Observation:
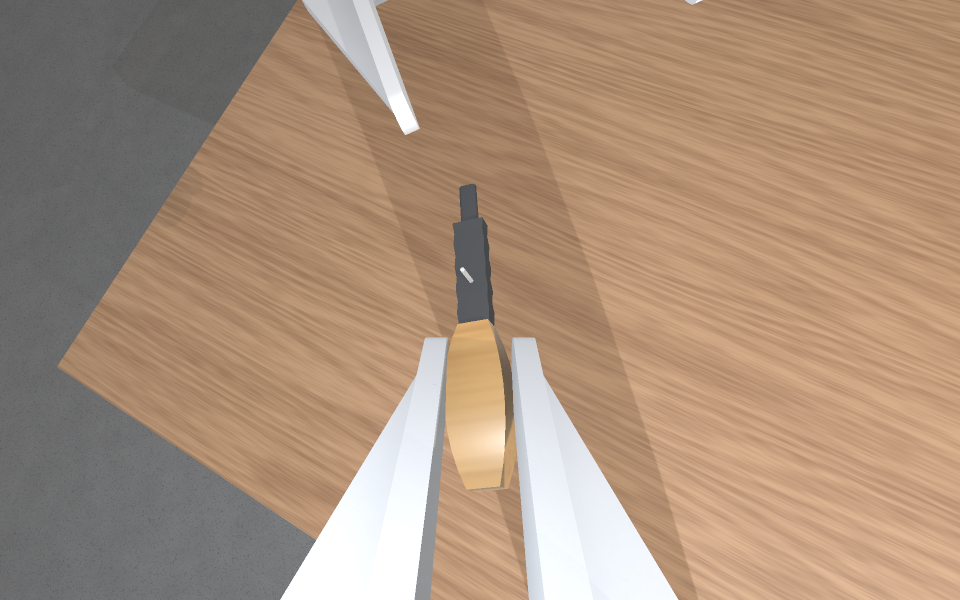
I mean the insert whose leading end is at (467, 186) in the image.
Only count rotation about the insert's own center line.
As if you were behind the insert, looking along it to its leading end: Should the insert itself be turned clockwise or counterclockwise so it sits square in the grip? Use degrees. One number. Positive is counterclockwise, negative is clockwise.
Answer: -17
